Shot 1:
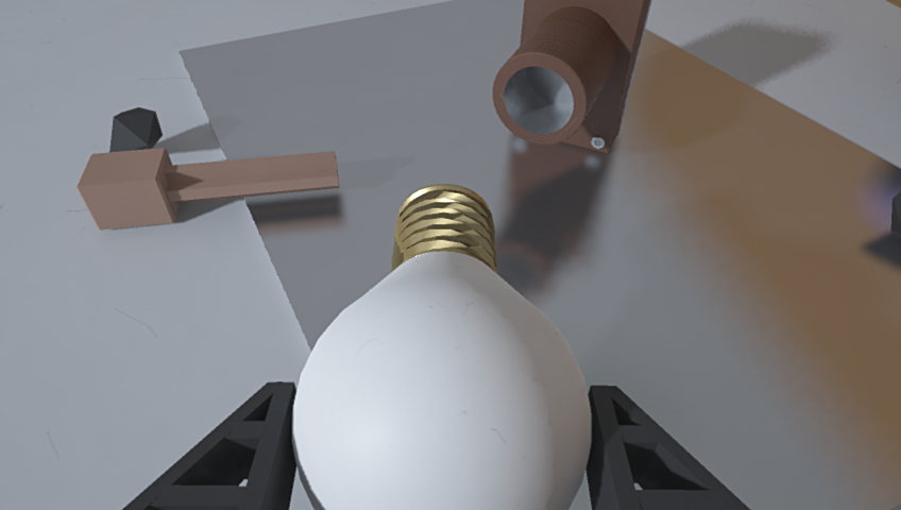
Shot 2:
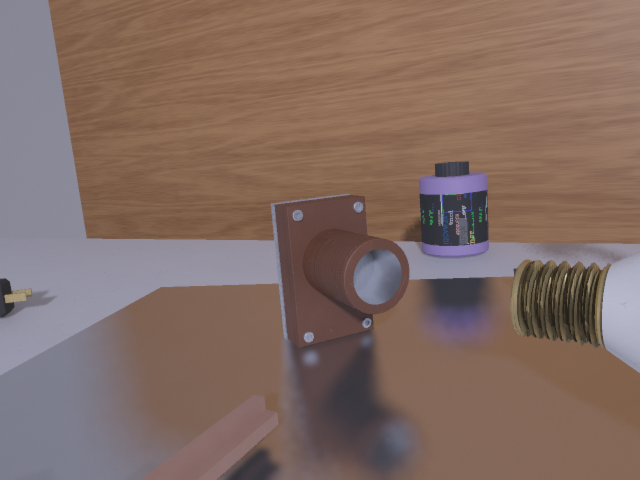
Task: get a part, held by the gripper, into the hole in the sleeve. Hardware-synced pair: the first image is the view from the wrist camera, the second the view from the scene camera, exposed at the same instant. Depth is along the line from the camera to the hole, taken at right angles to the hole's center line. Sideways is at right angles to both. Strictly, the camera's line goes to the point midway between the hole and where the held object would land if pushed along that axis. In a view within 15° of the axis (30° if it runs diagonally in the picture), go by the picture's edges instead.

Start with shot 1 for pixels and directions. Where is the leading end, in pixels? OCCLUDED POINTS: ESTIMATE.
(445, 220)
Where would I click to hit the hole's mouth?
(537, 101)
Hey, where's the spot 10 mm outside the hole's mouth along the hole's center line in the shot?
(528, 113)
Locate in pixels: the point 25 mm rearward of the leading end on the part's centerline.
(444, 289)
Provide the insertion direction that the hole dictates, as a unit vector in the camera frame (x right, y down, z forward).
[0.42, -0.62, 0.66]
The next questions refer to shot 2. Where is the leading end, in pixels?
(522, 297)
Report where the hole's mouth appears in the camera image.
(378, 276)
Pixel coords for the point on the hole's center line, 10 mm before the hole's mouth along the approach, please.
(389, 280)
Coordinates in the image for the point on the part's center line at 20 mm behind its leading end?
(589, 304)
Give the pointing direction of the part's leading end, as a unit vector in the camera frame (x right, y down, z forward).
[-0.77, -0.04, 0.64]
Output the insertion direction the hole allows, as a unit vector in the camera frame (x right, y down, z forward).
[-0.43, -0.12, 0.89]
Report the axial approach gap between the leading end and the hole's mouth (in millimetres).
87
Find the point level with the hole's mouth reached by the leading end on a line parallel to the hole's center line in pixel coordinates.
(381, 258)
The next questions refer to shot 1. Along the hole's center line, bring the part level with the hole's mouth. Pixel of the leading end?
(547, 80)
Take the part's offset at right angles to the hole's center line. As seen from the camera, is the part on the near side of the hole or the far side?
near
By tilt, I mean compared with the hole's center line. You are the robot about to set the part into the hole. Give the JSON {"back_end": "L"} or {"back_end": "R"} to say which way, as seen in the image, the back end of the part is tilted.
{"back_end": "R"}
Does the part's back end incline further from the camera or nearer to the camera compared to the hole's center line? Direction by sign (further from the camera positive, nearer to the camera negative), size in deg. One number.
-12
